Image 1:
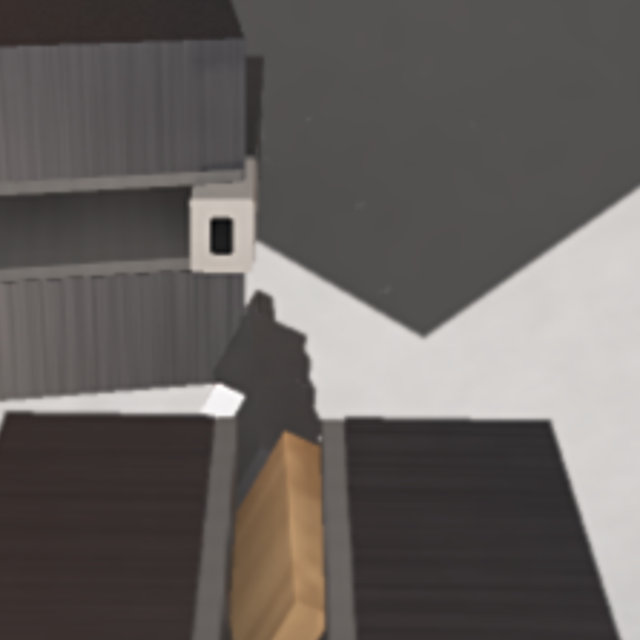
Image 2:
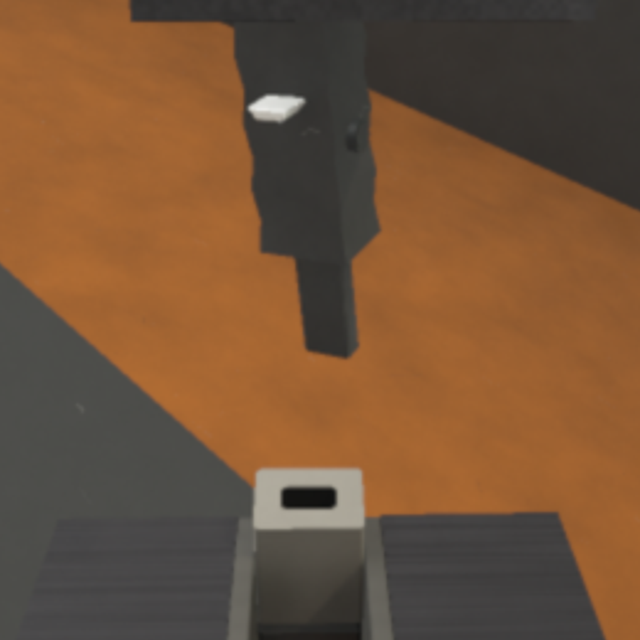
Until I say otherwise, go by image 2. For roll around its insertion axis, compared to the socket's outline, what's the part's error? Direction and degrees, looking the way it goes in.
Clockwise 27°
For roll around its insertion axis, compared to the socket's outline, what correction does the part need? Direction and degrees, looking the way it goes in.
Counterclockwise 27°
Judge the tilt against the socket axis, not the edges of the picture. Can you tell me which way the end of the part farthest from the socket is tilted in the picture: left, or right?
Left
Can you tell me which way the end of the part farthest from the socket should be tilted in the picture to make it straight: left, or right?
Right
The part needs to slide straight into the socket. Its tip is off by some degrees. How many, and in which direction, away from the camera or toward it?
4 degrees, toward the camera.
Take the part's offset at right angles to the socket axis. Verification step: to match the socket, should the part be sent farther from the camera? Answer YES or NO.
NO
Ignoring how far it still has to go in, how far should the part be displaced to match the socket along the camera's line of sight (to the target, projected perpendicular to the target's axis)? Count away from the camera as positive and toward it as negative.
-3.5 mm
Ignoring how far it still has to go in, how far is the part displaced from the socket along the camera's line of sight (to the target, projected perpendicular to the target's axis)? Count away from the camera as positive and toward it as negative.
+3.5 mm
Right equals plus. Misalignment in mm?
1.6 mm
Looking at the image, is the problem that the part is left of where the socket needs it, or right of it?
It's right of it.
